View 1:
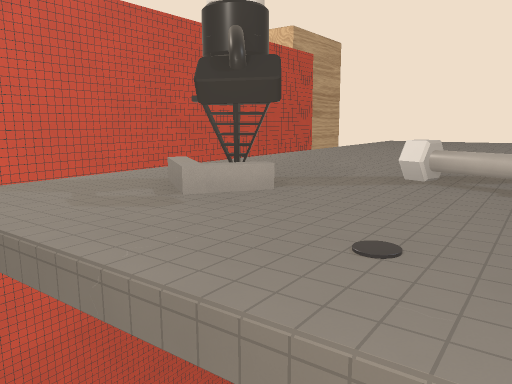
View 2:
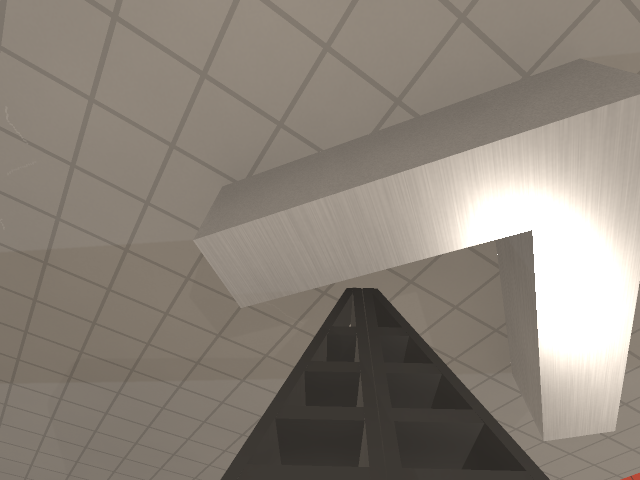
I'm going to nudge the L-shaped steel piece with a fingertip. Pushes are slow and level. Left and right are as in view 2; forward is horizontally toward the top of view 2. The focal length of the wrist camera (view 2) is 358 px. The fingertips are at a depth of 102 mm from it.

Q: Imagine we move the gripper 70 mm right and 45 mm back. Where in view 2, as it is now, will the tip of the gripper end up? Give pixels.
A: (550, 397)

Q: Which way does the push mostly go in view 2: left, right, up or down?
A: right

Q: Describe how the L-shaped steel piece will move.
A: It slides, and turns counterclockwise by about 10° (seen from above).

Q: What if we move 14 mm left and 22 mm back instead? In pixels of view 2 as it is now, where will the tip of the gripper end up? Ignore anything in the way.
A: (311, 352)

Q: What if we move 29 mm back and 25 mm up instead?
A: (359, 444)

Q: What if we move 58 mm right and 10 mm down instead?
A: (549, 283)

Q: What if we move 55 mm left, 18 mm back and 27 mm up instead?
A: (148, 424)

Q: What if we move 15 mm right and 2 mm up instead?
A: (413, 308)

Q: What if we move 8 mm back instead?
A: (358, 322)
